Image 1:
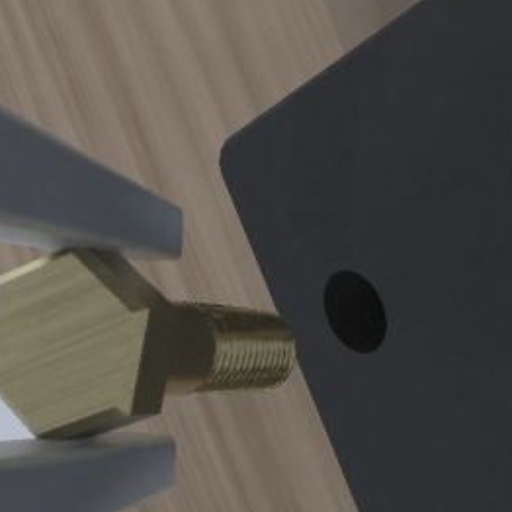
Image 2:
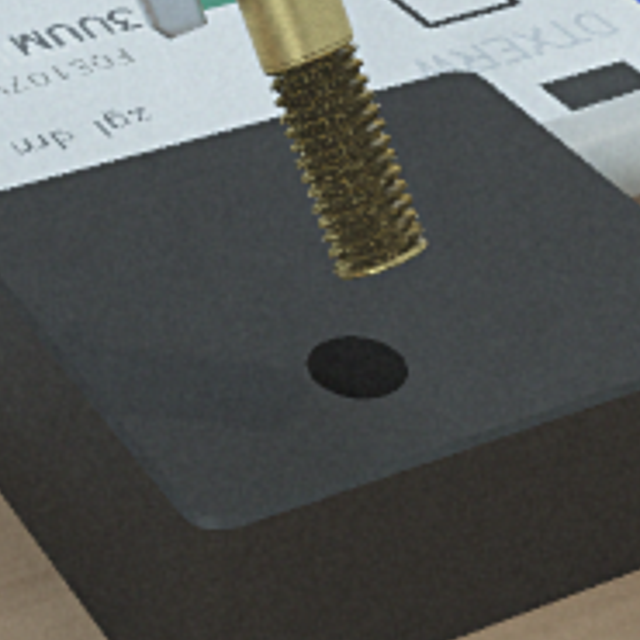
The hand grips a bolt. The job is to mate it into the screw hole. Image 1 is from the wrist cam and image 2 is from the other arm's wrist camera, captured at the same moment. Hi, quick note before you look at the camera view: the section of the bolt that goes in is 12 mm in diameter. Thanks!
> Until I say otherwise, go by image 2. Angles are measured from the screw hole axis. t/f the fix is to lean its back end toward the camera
true
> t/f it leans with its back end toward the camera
false
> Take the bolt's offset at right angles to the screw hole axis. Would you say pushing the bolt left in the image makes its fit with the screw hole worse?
No
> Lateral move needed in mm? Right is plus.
-1.2 mm
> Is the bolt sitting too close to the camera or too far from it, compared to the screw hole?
Too close
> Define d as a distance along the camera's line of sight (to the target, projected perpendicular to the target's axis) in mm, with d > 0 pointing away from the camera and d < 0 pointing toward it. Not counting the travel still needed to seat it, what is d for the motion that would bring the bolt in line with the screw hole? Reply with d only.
1.2
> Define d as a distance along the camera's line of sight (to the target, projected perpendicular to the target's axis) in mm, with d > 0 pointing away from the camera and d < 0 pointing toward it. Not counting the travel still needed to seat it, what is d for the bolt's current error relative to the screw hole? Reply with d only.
-1.2
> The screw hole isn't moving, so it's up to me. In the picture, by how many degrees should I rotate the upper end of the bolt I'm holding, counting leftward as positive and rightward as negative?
-27.5°
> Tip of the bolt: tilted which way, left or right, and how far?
27.5° to the right
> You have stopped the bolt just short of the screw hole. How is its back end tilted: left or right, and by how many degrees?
Left, 27.5°
